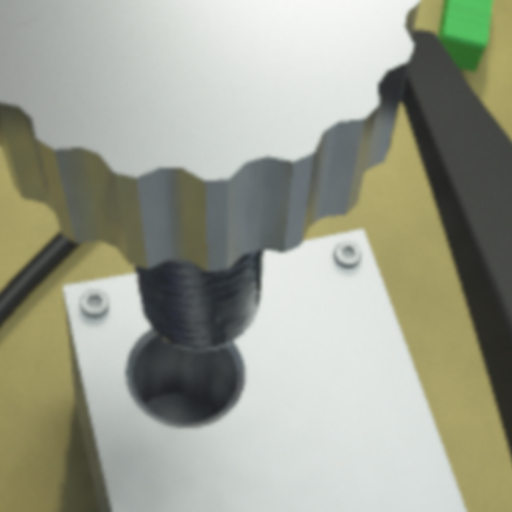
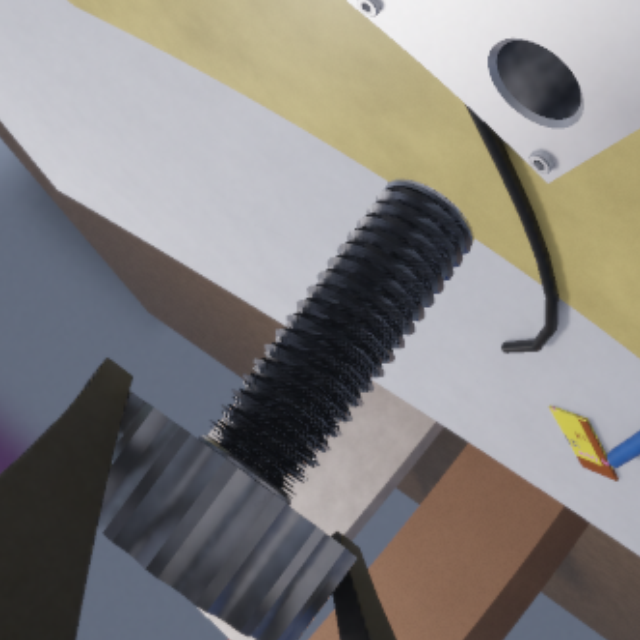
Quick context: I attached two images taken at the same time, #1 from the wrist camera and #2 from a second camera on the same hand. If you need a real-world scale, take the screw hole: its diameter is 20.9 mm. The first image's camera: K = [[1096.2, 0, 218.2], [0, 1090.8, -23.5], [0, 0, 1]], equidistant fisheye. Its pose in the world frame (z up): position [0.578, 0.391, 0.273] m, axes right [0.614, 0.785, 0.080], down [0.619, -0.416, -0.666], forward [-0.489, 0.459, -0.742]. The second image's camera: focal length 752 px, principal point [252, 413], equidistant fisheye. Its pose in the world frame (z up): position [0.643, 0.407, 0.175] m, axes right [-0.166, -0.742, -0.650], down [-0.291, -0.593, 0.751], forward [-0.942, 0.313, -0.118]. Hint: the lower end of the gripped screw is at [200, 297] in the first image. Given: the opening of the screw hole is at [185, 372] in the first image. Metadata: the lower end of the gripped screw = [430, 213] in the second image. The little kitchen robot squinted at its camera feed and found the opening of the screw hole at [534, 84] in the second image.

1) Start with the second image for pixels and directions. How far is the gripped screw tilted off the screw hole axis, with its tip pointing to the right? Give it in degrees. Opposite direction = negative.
-5

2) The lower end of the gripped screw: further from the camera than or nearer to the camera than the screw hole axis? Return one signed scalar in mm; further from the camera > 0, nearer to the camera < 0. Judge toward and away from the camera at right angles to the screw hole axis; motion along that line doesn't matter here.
-3.0

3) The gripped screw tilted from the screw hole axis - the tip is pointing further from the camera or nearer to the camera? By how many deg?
nearer, 1°

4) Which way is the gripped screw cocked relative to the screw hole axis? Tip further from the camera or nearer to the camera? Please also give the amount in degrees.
nearer, 1°

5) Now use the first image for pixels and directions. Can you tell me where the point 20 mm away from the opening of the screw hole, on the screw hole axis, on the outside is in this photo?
[191, 333]

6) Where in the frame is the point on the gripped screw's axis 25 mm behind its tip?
[197, 225]

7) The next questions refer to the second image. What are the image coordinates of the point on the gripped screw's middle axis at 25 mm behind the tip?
[355, 318]

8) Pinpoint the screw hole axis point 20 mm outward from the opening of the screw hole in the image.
[485, 141]

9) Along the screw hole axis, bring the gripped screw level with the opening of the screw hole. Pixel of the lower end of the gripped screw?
[544, 80]

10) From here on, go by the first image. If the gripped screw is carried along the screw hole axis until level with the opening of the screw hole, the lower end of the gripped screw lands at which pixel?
[186, 387]
